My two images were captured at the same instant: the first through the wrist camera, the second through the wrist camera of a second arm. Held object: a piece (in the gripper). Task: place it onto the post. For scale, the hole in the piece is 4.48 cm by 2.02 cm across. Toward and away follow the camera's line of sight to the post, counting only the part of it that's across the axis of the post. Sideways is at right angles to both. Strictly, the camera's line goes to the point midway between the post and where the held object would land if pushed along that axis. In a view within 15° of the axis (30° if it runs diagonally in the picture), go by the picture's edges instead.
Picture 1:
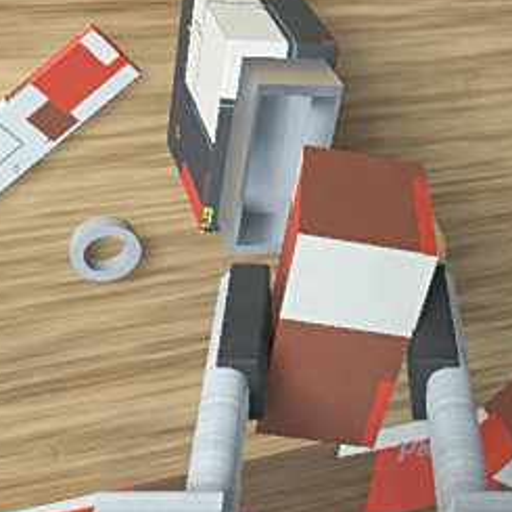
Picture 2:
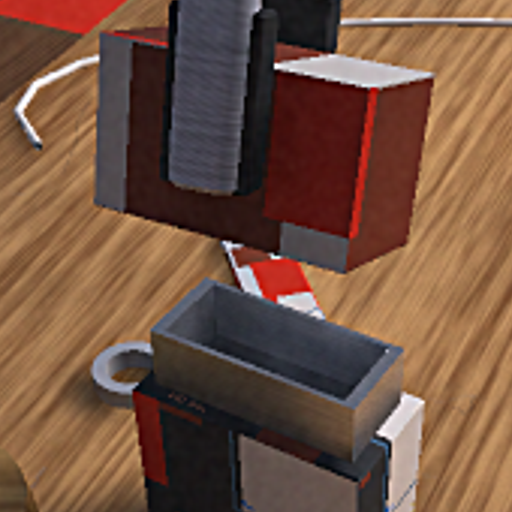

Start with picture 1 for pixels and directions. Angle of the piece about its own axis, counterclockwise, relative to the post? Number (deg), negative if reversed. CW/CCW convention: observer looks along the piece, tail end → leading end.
0
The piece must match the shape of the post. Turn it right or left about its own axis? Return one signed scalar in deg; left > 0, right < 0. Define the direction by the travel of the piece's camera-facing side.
0
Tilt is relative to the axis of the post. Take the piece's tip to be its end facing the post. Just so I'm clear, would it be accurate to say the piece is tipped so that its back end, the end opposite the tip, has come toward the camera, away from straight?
Yes
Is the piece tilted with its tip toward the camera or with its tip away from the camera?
It's tilted 8° with its tip away from the camera.
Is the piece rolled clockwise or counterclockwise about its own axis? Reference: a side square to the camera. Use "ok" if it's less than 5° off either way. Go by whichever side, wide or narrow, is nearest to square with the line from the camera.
clockwise
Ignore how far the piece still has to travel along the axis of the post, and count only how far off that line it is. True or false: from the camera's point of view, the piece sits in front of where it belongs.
False
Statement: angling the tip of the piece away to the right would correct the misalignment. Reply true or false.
false
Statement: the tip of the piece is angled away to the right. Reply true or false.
true
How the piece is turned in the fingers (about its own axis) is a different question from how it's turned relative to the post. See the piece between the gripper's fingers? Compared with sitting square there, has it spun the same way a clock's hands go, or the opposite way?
It has spun the same way as a clock's hands, by 11°.
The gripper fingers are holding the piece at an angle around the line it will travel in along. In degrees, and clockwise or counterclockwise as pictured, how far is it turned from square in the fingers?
11 degrees, clockwise
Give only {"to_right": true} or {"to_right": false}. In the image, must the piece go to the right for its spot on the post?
{"to_right": false}
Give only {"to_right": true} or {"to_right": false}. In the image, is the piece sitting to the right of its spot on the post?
{"to_right": true}
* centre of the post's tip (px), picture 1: (284, 173)
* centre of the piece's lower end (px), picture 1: (339, 252)
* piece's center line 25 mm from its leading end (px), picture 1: (339, 342)
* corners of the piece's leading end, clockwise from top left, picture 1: (303, 143), (424, 163), (369, 345), (264, 329)
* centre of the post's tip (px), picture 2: (275, 339)
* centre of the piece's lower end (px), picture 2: (250, 225)
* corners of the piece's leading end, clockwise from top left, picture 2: (93, 205), (171, 183), (407, 245), (344, 275)
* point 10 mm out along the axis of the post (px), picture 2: (274, 295)
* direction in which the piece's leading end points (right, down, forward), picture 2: [-0.10, 0.87, 0.48]
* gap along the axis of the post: 26 mm
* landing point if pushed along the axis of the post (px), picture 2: (254, 347)
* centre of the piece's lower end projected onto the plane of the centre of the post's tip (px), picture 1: (299, 181)
